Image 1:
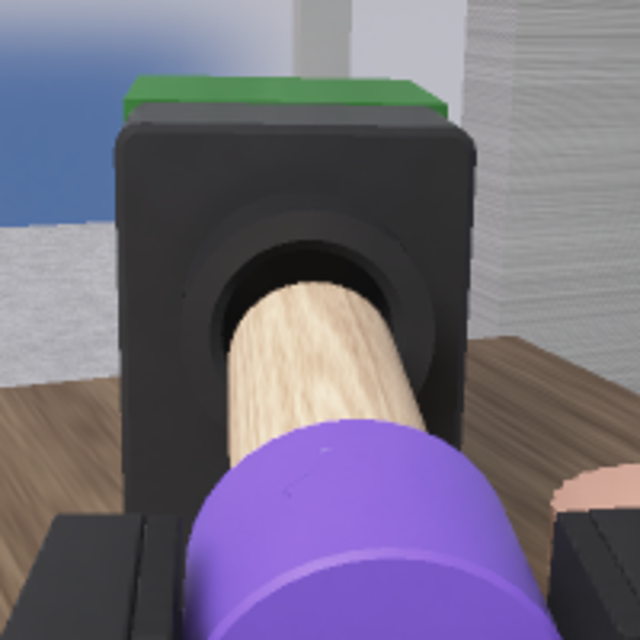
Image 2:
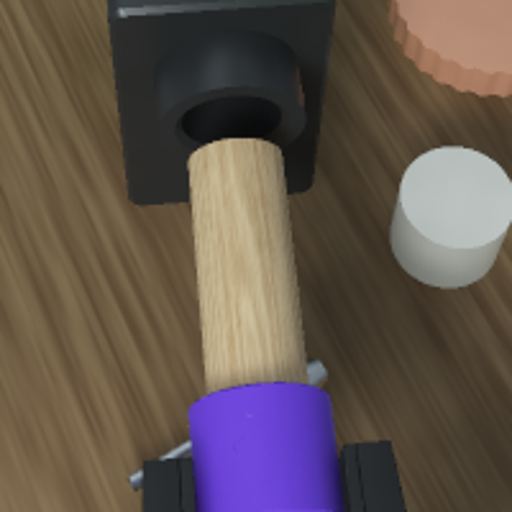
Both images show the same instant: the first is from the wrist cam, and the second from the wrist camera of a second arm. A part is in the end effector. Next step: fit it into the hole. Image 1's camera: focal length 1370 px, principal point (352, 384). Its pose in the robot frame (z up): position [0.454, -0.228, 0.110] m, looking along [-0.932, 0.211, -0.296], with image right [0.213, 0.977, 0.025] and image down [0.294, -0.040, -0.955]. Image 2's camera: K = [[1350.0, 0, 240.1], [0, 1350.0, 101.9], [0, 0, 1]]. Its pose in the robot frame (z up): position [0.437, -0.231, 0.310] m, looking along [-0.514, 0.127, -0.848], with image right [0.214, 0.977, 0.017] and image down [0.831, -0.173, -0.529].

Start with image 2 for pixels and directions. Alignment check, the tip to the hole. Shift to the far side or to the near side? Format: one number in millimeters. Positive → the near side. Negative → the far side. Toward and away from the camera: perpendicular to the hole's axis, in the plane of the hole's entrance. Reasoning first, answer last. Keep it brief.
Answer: Image 2: tip at (235, 160), hole at (232, 126)
Image 1: tip at (312, 362), hole at (308, 337)
Let g be the gap along the axis, d the offset away from image 2's camera, and s the offset to the right in image 2
s ≈ -0.1 mm
In image 2 it looks 7.0 mm out along the axis: 0.86 g + 0.51 d = 7.0
In image 1 it looks 3.0 mm out along the axis: 0.27 g + 0.95 d + 0.18 s = 3.0
Solving: g = 7.5 mm, d = 1.0 mm
=> +1.0
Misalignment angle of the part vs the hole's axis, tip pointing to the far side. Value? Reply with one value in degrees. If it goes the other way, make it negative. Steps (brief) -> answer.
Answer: If it were straight, the part would be seen about 61° from end-on
It's seen about 63° from end-on
Its rear end leans 63 - 61 = 2° to the far side, so its tip points to the near side
=> -2
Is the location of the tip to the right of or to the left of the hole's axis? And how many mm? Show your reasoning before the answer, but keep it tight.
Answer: Tip at (235, 160), hole at (232, 126)
Gap along the axis ≈ 7.5 mm
Pushed straight in, it lands at (231, 129)
Its miss has a component of 0.5 px left
Scale that way ≈ 4.73 px/mm
Offset = 0.5 / 4.73 = 0.1 mm
=> 0.1 mm left
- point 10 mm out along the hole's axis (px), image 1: (314, 360)
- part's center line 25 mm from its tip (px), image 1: (327, 443)
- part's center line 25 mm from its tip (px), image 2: (246, 271)
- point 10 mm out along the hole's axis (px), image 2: (236, 167)
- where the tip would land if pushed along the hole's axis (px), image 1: (308, 345)
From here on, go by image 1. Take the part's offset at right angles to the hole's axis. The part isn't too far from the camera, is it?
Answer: Yes, it is.
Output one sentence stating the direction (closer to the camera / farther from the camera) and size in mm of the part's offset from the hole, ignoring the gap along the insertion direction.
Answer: The part is 1.0 mm farther from the camera.
